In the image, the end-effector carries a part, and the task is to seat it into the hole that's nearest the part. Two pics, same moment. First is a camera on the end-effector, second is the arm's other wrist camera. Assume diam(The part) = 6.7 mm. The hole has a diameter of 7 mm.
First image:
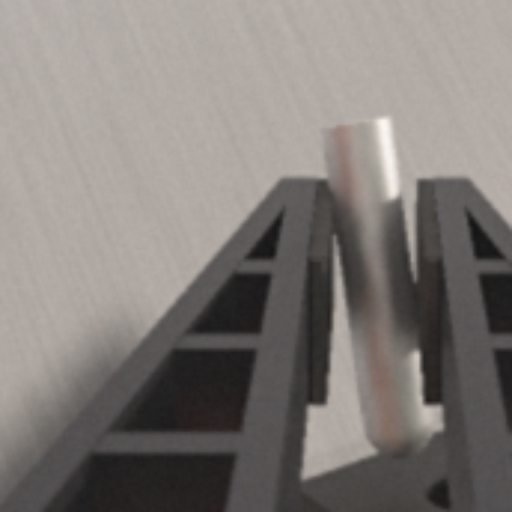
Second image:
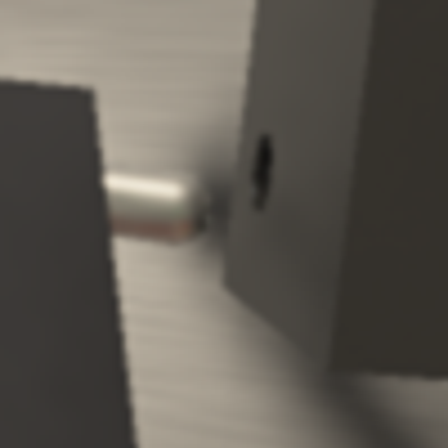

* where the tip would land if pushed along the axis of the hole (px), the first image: (403, 491)
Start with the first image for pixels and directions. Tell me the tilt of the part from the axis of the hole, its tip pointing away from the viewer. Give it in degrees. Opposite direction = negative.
-13
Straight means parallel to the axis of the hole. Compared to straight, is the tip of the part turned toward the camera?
Yes
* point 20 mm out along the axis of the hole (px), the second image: (37, 150)
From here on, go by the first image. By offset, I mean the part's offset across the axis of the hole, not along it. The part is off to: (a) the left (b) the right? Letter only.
a
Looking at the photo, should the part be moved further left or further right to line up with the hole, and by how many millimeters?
Further right, 6 mm
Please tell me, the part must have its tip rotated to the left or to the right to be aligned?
To the left.
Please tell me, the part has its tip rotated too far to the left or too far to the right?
Too far to the right.
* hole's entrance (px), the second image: (261, 173)
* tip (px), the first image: (403, 456)
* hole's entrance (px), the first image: (463, 491)
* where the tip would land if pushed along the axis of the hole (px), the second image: (247, 217)
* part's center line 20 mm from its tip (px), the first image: (372, 242)
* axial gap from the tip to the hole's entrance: 3 mm
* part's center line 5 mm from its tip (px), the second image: (156, 206)
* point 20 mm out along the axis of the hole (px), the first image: (465, 286)
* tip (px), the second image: (210, 214)
